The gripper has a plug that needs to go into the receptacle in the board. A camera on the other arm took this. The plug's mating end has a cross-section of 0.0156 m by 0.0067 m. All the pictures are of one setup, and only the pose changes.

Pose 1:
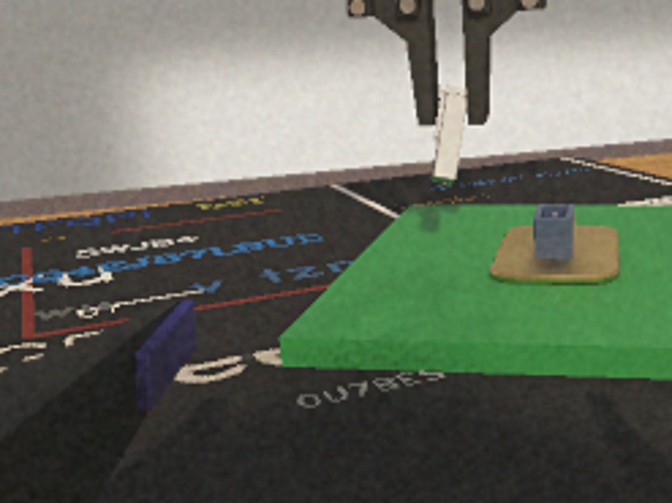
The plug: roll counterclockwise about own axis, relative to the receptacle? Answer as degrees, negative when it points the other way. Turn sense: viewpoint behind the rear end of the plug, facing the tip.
13
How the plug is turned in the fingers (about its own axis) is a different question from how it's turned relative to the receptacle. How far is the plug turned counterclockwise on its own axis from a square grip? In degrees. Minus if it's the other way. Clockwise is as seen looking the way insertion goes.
14
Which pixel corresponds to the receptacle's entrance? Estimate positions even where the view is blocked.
[554, 210]
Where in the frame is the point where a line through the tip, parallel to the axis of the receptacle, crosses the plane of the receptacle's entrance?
[444, 209]
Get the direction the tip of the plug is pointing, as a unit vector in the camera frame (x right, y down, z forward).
[-0.16, 0.98, -0.11]

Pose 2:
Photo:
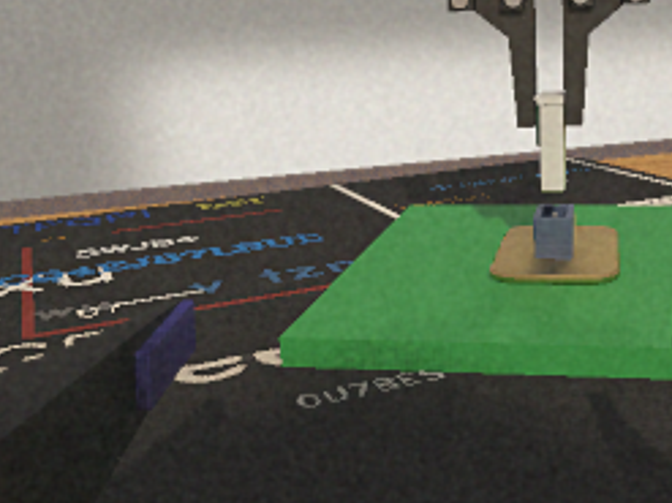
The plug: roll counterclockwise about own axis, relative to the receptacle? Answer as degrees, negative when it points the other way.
0
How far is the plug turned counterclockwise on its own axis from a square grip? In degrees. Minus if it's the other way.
0
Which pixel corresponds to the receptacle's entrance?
[554, 210]
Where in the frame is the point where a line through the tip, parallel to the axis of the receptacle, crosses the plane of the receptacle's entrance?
[554, 210]
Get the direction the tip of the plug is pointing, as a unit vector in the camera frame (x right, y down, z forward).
[0.04, 0.98, 0.19]

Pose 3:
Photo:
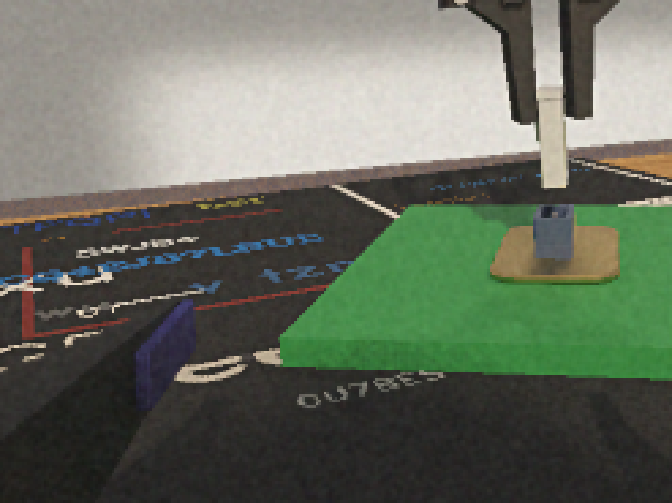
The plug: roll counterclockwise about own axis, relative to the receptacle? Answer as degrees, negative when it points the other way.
0
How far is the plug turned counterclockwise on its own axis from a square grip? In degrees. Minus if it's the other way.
-18
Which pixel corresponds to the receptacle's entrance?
[554, 210]
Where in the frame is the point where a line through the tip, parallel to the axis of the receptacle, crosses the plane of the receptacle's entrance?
[556, 214]
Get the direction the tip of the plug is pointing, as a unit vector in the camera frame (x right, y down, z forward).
[0.08, 0.98, 0.18]

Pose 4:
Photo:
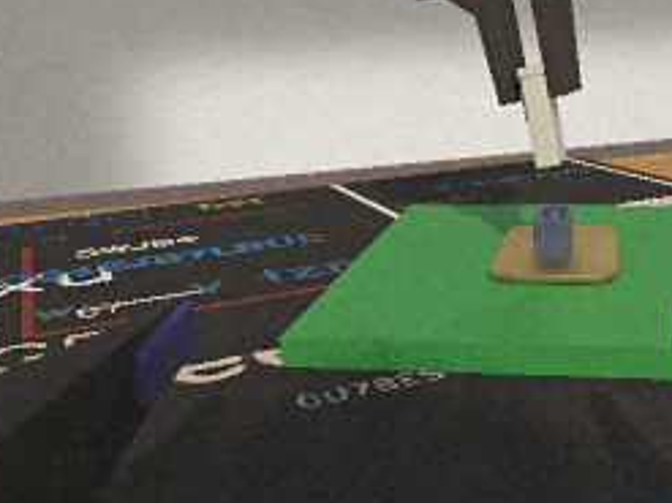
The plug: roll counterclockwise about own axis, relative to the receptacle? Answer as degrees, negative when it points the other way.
-4
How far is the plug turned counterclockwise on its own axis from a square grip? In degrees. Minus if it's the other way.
18
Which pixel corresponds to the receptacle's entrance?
[554, 210]
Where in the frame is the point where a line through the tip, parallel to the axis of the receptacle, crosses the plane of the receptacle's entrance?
[552, 220]
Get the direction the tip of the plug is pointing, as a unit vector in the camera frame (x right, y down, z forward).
[0.19, 0.97, 0.12]

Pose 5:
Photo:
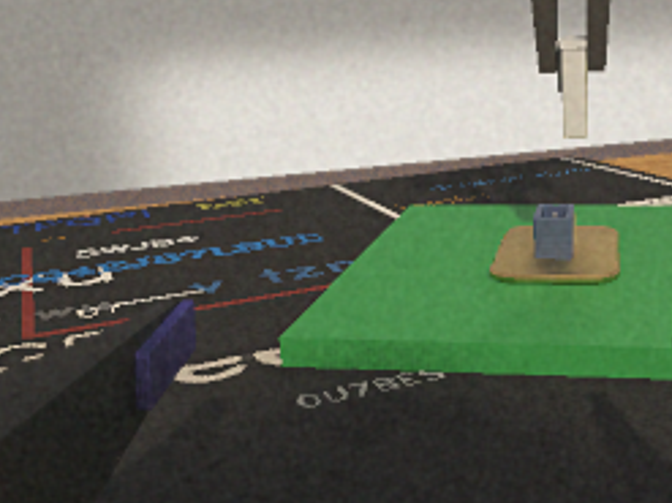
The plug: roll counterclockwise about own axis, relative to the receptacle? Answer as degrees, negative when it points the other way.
0
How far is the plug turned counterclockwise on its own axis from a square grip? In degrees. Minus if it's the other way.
0
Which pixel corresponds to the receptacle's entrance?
[554, 210]
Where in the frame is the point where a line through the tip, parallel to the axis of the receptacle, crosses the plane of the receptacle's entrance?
[577, 211]
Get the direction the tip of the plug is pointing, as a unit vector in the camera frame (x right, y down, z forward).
[0.06, 0.97, 0.23]
